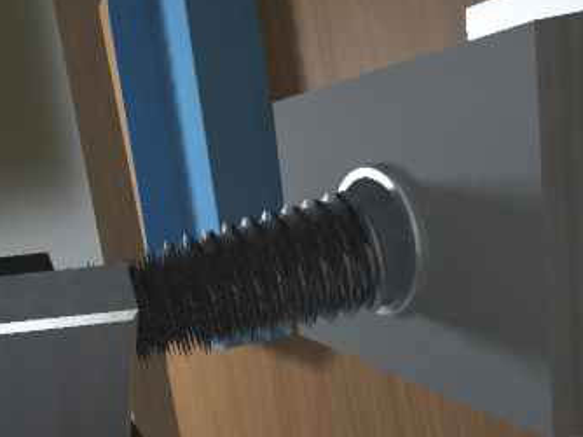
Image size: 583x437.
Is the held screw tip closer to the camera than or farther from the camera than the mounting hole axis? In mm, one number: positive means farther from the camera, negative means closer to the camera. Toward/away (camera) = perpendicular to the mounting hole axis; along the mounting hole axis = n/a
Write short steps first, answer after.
Leading end at (361, 249), mounting hole at (370, 242)
Gap along the axis ≈ 2.0 mm
Pushed straight in, it lands at (374, 247)
Its miss has a component of 3.2 px closer to the camera
Scale that way ≈ 3.5 px/mm
Offset = 3.2 / 3.5 = 0.9 mm
Answer: -0.9
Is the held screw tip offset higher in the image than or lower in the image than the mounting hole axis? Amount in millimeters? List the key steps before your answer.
Leading end at (361, 249), mounting hole at (370, 242)
Gap along the axis ≈ 2.0 mm
Pushed straight in, it lands at (374, 247)
Its miss has a component of 5.8 px down in the image
Scale that way ≈ 6.47 px/mm
Offset = 5.8 / 6.47 = 0.9 mm
Answer: 0.9 mm lower
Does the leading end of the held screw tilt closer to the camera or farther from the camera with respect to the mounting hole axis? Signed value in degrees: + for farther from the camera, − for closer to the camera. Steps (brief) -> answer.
If it were straight, the held screw would be seen about 62° from end-on
It's seen about 73° from end-on
Its rear end leans 73 - 62 = 11° farther from the camera, so its leading end points closer to the camera
Answer: -11
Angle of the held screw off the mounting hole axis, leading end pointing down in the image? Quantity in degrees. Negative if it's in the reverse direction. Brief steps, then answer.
Leading end at (361, 249)
30 mm back along its center line: (170, 301)
If it were straight, that would be at (172, 287)
The difference has a component of 14.3 px down in the image
At about 6.38 px/mm, that's 14.3 / 6.38 = 2.2 mm
Its rear end leans asin(2.2 / 30) = 4° that way, so its leading end points up in the image
Answer: -4
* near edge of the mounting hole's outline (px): (408, 234)
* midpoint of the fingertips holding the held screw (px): (14, 335)
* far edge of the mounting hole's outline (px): (338, 248)
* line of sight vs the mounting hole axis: 61 degrees
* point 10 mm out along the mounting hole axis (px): (308, 254)
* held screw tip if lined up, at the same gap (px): (357, 244)
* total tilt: 12 degrees
